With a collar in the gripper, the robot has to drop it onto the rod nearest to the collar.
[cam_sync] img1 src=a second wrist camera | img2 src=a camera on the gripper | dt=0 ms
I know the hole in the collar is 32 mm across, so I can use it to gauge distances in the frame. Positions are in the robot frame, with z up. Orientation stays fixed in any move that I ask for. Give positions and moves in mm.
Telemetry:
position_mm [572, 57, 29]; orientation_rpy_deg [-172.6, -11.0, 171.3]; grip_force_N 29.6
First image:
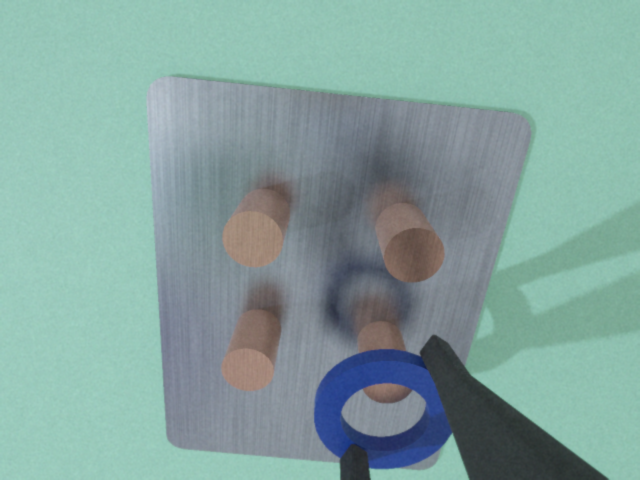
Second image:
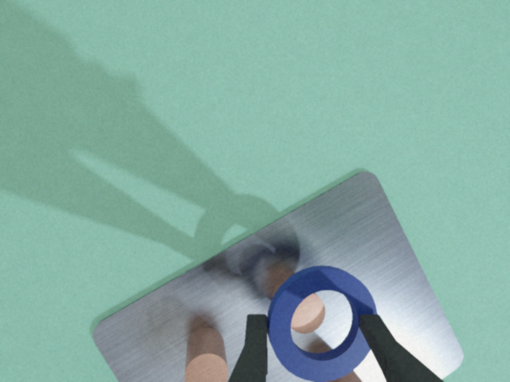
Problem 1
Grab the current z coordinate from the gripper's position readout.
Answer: 29
